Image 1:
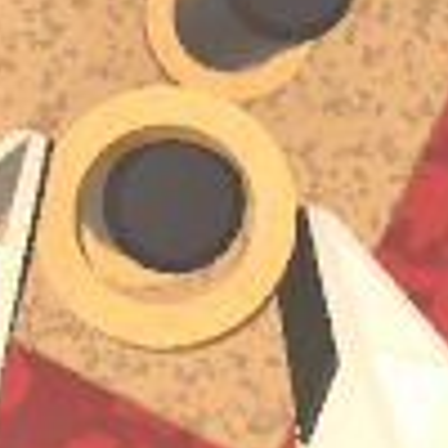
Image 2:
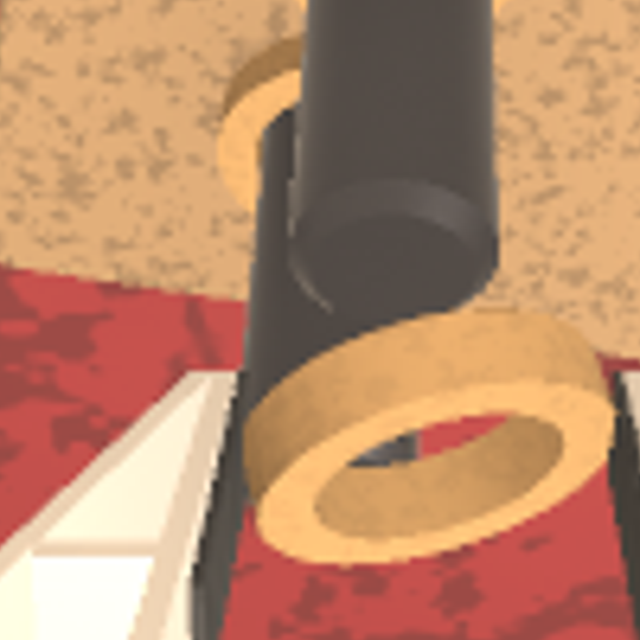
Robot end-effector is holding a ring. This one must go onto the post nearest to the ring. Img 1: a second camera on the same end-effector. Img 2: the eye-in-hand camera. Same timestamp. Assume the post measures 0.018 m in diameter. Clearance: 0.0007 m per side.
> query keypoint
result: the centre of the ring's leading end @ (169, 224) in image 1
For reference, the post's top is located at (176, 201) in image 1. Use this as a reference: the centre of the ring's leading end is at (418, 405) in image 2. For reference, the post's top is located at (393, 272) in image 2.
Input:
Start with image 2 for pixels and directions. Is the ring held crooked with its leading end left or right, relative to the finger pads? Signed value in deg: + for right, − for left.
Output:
-16
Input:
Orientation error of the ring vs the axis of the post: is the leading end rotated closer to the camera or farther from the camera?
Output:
closer
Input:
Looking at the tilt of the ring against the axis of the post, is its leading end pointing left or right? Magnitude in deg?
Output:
left, 16°
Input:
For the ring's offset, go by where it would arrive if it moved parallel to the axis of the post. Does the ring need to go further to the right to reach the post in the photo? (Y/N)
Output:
N
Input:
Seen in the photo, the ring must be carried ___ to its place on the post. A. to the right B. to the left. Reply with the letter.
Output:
B
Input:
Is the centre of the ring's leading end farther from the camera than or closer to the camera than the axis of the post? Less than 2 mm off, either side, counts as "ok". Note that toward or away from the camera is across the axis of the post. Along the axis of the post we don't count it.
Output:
closer
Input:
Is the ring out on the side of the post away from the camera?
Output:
No
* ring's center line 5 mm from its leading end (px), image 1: (165, 214)
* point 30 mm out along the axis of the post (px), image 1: (215, 208)
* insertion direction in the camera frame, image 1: [-0.12, 0.11, 0.99]
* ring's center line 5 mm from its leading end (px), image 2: (436, 463)
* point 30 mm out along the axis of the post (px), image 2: (386, 580)
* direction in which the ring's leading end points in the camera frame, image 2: [-0.26, -0.80, 0.54]
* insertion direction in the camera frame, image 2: [0.00, -0.71, 0.71]
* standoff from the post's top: 16.2 mm
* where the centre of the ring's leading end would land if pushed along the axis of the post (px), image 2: (420, 249)
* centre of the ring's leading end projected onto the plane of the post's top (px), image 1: (153, 219)
